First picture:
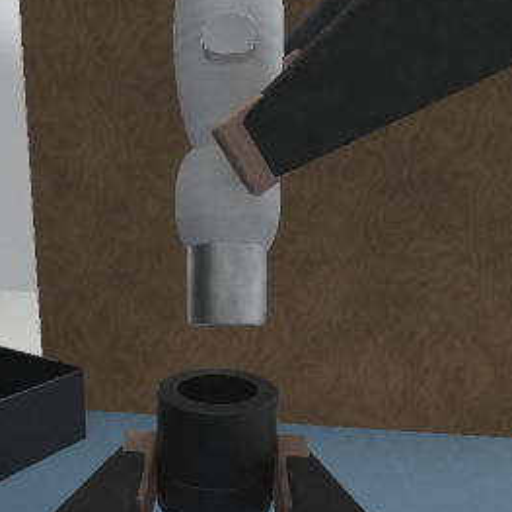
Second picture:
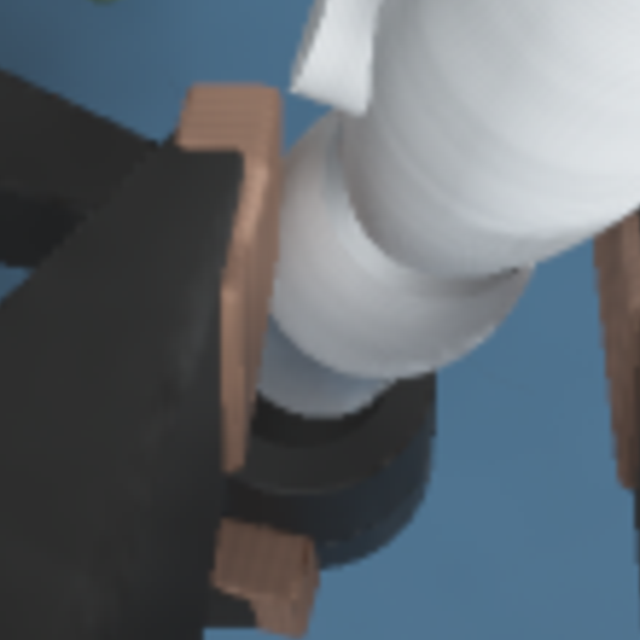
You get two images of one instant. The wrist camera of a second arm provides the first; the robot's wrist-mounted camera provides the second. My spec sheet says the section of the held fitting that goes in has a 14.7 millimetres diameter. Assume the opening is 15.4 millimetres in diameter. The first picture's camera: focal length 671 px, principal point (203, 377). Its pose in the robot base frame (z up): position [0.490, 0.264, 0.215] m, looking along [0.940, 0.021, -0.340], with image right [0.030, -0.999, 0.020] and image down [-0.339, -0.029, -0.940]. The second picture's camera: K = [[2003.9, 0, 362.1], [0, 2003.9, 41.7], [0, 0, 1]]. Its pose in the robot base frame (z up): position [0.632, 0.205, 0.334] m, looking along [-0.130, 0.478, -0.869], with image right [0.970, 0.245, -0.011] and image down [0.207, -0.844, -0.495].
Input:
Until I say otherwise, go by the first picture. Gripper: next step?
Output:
Tilt the held fitting's back end 18 degrees to the near side, pivoting on its tip. Move the held fitting 1.4 mm left and 1.9 mm to the near side. Then push it straight in.
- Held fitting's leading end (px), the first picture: (226, 324)
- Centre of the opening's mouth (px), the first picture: (217, 388)
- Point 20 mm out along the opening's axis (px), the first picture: (220, 284)
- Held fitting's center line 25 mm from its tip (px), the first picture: (227, 189)
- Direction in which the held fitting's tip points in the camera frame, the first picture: [0.00, 1.00, 0.05]
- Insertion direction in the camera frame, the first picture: [-0.02, 0.94, 0.35]
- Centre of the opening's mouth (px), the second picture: (303, 362)
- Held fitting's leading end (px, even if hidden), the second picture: (313, 330)
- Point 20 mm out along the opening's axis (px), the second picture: (291, 270)
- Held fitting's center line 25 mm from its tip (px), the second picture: (406, 222)
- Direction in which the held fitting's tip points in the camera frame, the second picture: [-0.28, 0.43, 0.86]
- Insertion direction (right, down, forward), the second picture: [0.02, 0.50, 0.87]
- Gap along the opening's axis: 12.0 mm
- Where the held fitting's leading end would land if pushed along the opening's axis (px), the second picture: (319, 382)
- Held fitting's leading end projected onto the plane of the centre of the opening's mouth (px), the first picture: (224, 385)

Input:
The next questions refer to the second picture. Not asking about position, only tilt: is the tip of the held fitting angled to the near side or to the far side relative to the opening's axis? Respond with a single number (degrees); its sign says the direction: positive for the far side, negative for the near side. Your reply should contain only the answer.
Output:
5
